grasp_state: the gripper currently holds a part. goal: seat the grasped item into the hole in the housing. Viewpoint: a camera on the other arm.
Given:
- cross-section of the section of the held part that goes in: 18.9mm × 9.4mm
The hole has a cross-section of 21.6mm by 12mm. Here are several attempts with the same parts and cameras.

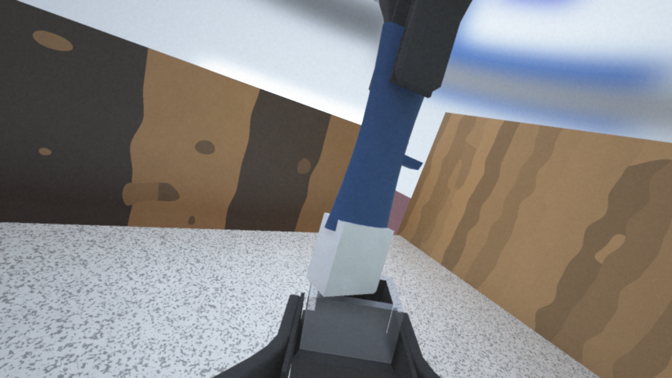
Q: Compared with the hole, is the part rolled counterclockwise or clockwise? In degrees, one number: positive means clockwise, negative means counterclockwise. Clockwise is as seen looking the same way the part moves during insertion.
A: -35.0

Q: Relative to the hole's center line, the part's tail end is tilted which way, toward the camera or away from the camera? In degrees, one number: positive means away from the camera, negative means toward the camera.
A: 10.4

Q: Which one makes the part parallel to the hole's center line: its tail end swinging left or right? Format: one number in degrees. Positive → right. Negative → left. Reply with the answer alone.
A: -5.1

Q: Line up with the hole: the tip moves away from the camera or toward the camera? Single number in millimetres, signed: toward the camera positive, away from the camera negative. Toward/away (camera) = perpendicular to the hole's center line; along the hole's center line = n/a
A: -5.5
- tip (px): [341, 286]

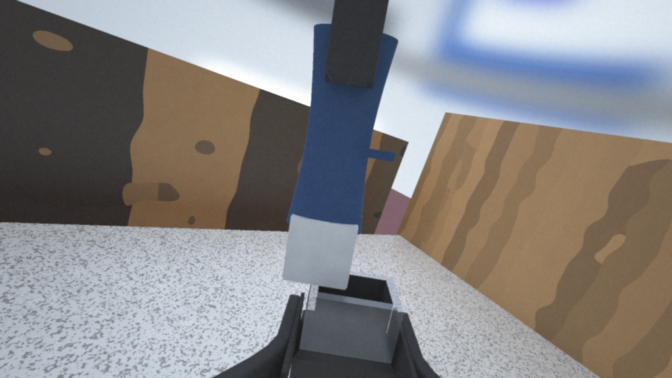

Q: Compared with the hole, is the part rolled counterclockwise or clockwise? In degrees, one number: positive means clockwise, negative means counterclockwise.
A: -0.3

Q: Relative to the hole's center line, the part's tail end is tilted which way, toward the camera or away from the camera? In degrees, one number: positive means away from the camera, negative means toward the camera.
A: 2.3

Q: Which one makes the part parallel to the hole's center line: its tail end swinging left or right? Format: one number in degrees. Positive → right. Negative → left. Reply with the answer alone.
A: 0.1
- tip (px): [315, 277]

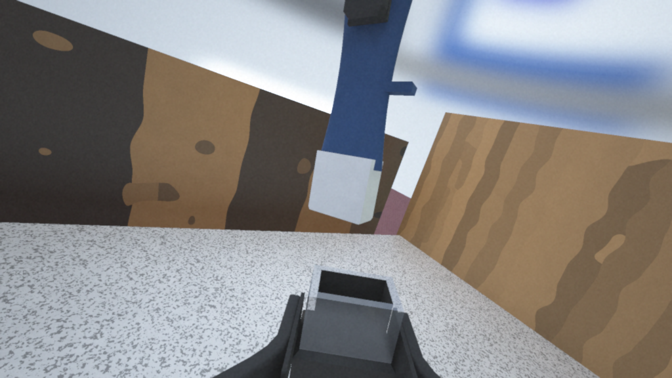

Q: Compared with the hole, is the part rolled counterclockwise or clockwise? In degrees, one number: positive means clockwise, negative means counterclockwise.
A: 30.2

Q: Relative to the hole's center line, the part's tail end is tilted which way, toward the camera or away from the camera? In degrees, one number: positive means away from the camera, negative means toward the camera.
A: 4.6

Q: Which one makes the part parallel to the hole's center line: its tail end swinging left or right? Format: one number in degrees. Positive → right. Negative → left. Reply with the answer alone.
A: 0.3

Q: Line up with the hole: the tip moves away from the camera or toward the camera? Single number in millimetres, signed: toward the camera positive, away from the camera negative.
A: 8.1
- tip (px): [339, 214]

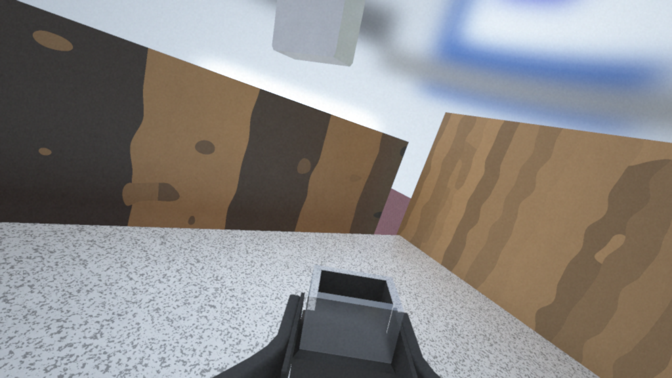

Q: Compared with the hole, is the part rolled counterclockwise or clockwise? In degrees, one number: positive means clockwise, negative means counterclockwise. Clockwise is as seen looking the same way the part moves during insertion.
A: 26.6

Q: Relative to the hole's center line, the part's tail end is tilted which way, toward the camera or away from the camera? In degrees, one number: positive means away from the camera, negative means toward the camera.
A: -5.0

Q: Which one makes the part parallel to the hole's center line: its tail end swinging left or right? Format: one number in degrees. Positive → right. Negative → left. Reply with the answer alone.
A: -2.2

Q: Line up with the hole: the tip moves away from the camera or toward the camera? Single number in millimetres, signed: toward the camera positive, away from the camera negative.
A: 0.8
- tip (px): [311, 58]

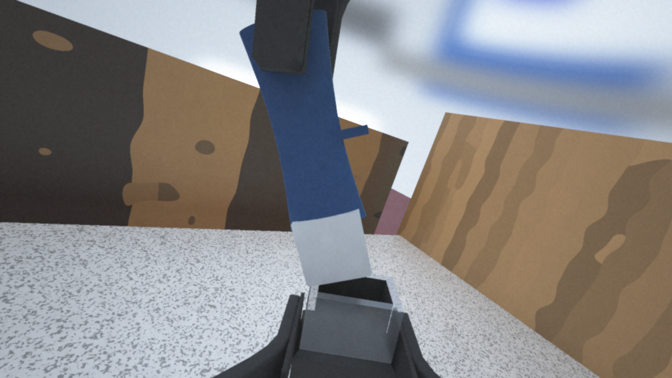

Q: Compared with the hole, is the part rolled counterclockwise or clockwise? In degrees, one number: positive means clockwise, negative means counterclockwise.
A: 0.5

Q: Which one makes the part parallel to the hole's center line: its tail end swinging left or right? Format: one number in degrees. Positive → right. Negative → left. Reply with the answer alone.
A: 21.4

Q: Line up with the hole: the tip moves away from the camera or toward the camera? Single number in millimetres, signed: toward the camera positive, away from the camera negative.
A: -0.9
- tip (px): [339, 273]

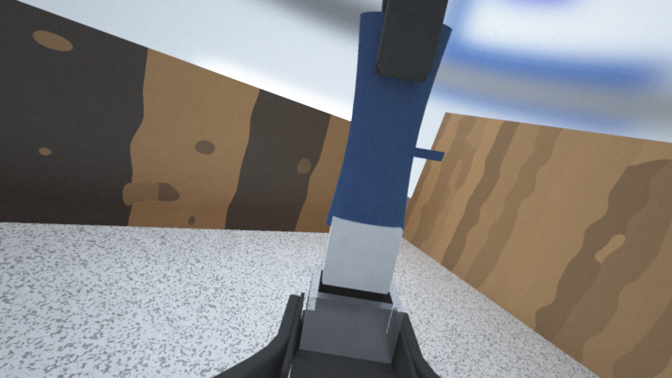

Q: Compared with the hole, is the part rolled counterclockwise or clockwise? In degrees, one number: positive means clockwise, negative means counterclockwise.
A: -0.3

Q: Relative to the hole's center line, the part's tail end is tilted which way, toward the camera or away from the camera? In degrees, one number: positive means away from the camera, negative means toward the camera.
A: 0.0

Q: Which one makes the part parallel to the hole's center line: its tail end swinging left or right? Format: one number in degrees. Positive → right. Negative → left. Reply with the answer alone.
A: 0.0

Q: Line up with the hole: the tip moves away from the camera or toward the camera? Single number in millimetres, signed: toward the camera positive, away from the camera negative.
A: -1.7
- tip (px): [353, 280]

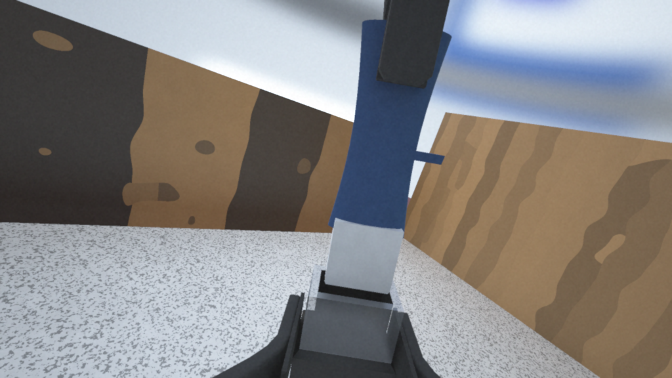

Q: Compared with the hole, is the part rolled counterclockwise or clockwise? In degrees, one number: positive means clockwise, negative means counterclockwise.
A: 0.0

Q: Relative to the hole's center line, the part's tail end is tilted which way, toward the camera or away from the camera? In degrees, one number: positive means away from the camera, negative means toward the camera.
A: 0.0

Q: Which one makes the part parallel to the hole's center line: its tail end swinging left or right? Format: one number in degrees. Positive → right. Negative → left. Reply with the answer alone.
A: 0.0

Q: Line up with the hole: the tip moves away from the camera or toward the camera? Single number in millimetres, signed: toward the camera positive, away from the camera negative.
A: 0.0
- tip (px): [355, 280]
